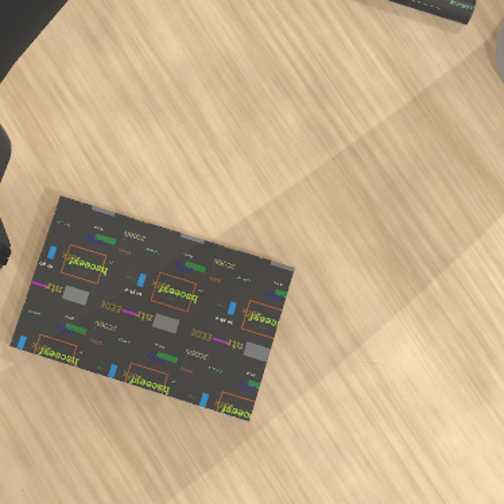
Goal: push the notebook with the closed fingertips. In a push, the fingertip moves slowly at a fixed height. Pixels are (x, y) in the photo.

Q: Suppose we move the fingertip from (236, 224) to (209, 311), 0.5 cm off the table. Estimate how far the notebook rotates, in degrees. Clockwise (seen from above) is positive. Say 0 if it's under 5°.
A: 22
